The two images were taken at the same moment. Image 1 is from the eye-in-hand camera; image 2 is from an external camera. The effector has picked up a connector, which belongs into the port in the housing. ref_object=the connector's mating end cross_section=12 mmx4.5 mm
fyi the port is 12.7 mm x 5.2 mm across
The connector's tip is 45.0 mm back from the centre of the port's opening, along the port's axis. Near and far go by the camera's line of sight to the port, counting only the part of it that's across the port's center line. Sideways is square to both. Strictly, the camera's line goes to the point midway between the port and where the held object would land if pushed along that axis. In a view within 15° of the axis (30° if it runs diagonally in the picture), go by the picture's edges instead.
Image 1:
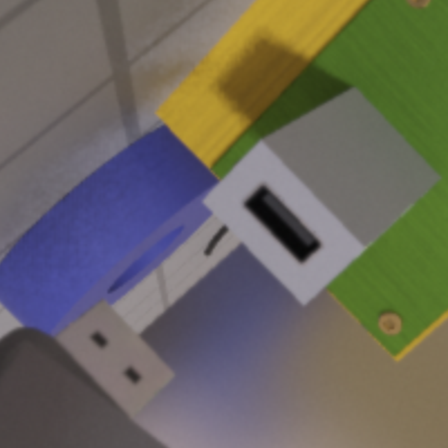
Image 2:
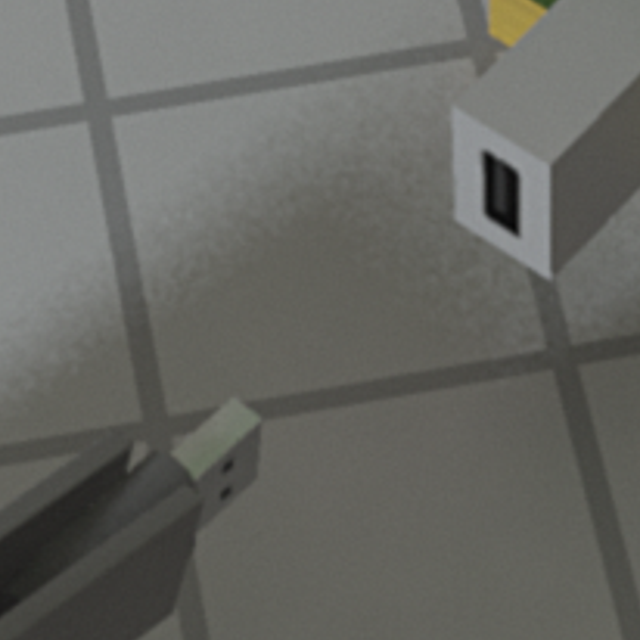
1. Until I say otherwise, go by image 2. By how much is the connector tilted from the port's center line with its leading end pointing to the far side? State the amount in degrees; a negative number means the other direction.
2.2

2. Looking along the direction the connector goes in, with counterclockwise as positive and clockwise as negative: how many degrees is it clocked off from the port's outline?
-4.6°

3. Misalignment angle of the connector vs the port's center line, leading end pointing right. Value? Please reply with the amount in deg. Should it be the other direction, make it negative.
2.6

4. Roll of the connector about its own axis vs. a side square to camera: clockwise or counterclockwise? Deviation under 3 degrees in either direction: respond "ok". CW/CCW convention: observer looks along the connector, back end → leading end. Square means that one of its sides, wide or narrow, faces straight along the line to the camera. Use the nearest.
counterclockwise
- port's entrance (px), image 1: (282, 224)
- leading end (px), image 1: (128, 346)
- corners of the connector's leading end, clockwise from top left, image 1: (79, 318), (104, 296), (176, 374), (151, 394)
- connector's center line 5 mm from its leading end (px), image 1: (106, 365)
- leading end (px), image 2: (246, 436)
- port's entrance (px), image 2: (501, 193)
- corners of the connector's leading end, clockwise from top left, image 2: (233, 394), (263, 417), (258, 478), (229, 455)
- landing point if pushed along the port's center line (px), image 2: (495, 185)
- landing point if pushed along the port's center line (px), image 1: (290, 224)

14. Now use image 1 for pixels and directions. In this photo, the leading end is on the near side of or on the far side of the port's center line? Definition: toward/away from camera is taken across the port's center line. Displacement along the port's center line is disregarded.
near side

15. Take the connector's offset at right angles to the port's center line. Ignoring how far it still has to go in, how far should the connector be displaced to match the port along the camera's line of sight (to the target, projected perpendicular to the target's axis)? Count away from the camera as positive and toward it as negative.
+1.0 mm
